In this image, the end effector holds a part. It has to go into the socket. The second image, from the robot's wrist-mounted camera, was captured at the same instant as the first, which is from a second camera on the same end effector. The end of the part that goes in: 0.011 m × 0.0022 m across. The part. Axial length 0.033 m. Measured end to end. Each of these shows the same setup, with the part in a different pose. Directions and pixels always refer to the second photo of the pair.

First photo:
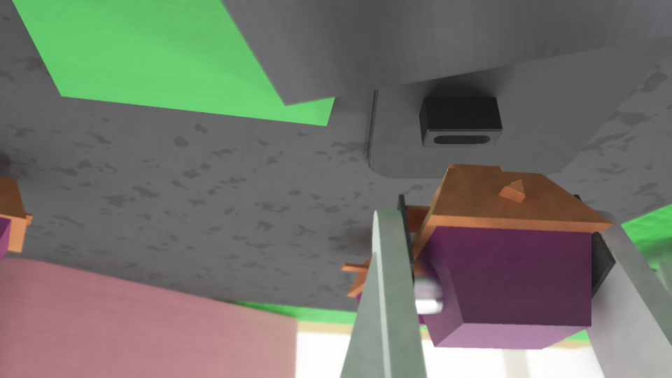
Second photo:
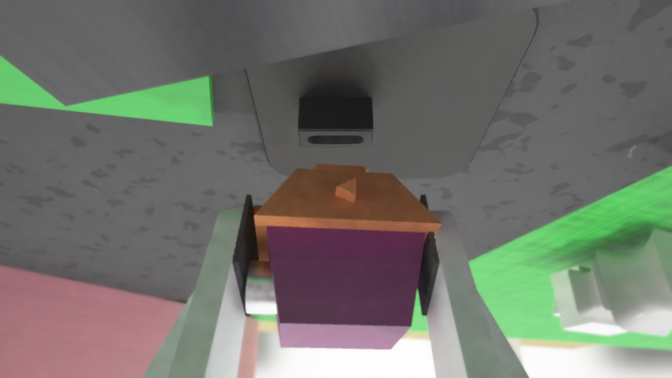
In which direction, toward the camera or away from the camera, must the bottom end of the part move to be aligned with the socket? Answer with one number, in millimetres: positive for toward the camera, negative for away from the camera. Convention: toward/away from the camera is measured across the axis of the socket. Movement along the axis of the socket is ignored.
-2.4
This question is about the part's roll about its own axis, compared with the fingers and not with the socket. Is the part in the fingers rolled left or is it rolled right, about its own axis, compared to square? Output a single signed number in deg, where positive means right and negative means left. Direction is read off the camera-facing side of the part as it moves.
5
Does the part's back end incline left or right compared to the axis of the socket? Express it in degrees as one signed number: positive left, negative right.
0
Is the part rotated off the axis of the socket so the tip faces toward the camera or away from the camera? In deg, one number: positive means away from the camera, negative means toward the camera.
4
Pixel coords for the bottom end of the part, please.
(339, 168)
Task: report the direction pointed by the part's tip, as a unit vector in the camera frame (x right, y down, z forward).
[0.00, -0.85, 0.52]
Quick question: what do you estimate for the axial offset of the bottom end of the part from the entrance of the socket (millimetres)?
8.3

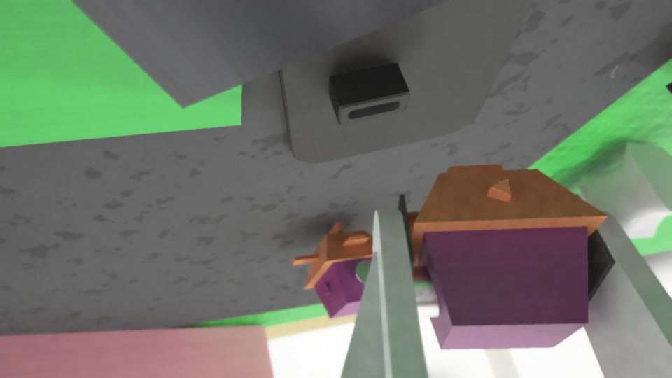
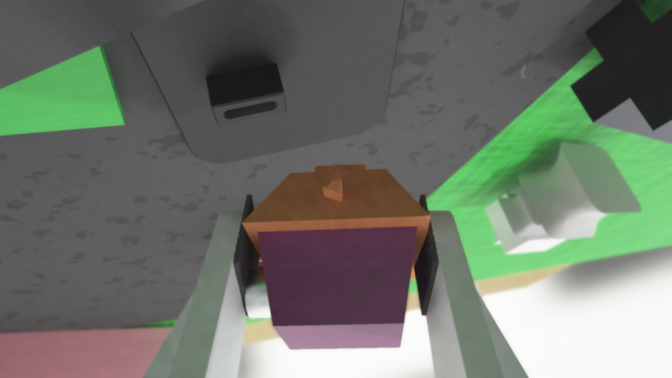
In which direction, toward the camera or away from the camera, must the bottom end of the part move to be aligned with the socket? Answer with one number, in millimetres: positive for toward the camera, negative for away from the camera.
-0.3
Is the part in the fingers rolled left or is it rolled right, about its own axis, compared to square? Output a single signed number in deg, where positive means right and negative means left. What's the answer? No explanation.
-5
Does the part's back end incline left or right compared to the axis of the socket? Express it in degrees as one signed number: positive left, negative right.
15
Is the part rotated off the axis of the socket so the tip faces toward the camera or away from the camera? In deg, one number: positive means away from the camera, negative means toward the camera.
6
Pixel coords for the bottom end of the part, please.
(340, 168)
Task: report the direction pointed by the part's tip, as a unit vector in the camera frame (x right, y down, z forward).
[0.00, -0.85, 0.52]
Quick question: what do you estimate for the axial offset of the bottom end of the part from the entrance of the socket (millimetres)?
19.4
